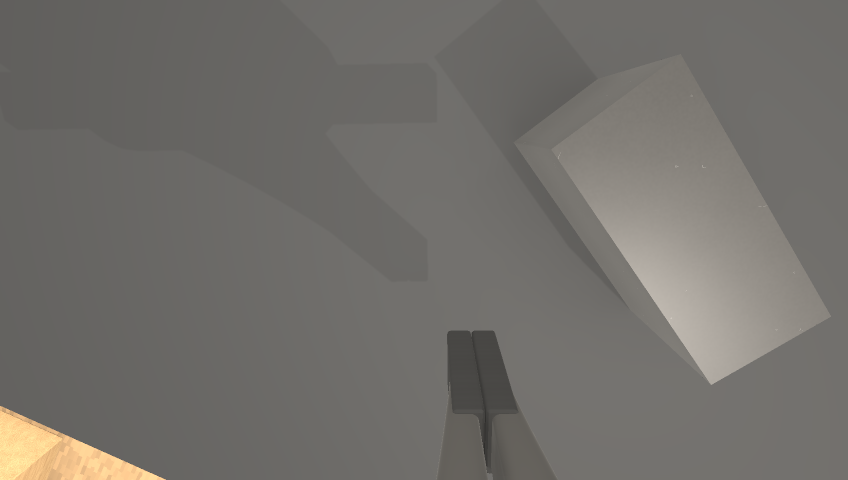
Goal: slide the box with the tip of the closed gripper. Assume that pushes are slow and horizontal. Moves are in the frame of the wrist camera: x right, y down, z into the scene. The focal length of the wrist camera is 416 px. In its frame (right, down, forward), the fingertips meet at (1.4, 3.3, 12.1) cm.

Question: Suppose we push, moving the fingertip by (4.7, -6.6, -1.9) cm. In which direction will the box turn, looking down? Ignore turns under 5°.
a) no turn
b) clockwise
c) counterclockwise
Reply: b

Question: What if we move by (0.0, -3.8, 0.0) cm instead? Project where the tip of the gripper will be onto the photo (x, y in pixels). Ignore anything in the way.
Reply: (470, 225)

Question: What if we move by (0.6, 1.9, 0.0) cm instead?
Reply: (490, 418)

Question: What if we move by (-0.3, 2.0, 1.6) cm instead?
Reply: (455, 402)

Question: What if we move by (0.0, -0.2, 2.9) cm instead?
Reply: (461, 325)
